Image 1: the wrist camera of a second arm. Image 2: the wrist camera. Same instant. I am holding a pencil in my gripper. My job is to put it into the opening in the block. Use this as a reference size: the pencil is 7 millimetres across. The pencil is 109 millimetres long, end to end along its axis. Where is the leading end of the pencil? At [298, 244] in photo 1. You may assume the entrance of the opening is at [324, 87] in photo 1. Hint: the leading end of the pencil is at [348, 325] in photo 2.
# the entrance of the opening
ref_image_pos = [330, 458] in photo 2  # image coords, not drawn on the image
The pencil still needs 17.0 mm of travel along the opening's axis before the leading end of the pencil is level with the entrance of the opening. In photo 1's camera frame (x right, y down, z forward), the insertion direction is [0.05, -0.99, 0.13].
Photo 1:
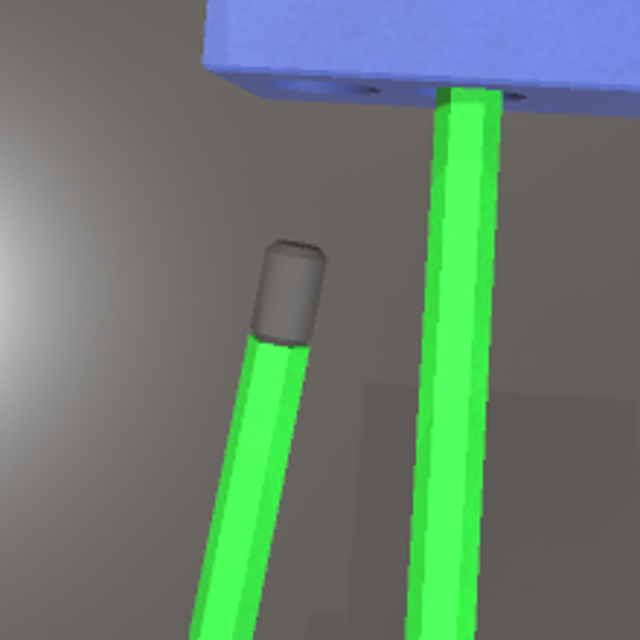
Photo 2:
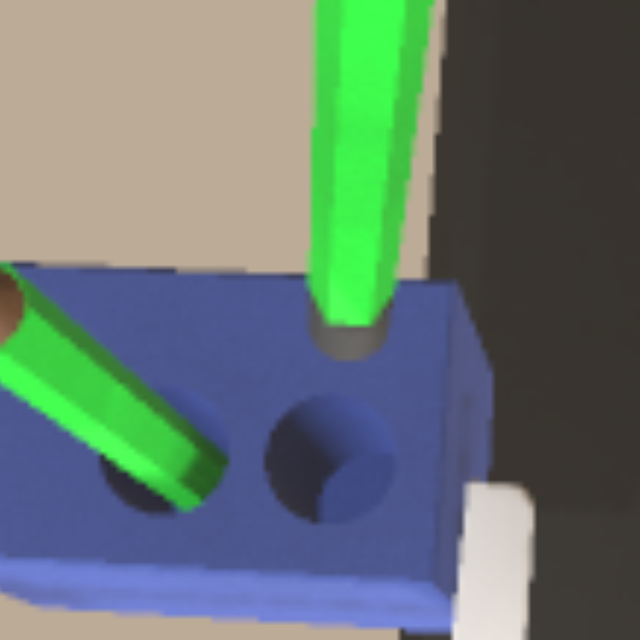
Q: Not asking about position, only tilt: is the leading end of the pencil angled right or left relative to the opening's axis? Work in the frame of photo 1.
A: Right
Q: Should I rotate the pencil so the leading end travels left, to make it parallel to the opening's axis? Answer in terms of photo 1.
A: Yes
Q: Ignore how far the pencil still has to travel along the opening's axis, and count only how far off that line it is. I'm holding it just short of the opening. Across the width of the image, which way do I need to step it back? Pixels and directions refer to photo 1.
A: To the right.
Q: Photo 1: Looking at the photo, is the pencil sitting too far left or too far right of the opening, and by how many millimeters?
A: Too far left, 1.6 mm
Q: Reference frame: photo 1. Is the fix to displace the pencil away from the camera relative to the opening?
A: No
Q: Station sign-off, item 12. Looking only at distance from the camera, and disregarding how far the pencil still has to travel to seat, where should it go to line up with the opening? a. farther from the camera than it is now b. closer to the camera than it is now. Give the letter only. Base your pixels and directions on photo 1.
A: b
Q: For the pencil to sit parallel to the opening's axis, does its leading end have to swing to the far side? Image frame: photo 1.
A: Yes
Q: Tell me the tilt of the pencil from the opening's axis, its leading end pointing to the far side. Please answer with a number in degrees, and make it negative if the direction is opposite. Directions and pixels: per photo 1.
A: -6
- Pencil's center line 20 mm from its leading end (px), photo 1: [263, 420]
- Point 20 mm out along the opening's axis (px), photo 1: [311, 276]
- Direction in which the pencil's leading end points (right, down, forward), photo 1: [0.19, -0.98, 0.04]
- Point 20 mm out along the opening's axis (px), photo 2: [299, 423]
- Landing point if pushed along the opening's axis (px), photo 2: [371, 362]
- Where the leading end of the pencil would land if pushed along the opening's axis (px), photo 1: [309, 95]
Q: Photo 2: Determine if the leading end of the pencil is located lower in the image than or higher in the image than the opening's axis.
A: Higher
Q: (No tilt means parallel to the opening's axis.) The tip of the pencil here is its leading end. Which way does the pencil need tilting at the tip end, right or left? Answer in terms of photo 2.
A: Right
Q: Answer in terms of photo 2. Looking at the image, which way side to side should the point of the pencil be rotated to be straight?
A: Right
